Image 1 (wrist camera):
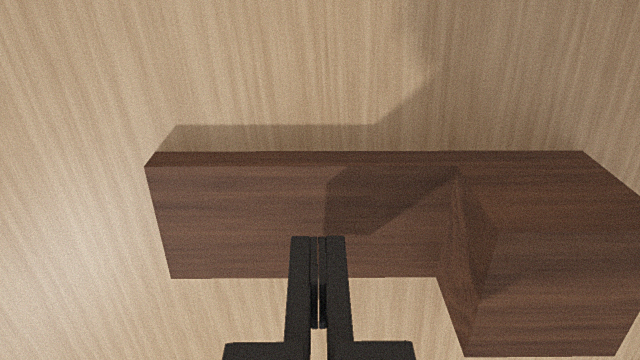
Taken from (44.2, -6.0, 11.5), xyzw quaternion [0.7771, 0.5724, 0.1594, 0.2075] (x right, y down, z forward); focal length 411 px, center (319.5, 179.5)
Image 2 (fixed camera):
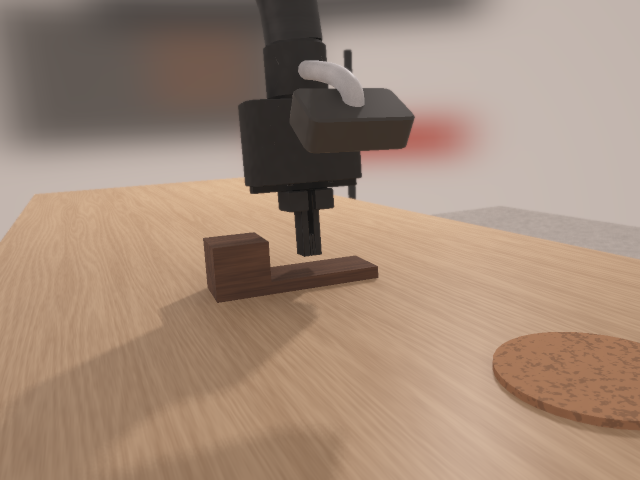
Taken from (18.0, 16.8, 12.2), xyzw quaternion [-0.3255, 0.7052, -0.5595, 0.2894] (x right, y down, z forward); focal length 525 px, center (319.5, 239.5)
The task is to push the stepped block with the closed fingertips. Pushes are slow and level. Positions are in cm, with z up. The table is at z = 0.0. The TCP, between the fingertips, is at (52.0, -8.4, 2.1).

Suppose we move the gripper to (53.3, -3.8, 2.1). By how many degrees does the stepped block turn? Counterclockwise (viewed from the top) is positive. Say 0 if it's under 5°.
0

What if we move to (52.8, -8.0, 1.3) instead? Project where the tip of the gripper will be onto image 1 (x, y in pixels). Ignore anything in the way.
(337, 257)

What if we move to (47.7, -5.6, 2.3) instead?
(381, 101)

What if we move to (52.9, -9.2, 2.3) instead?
(303, 290)
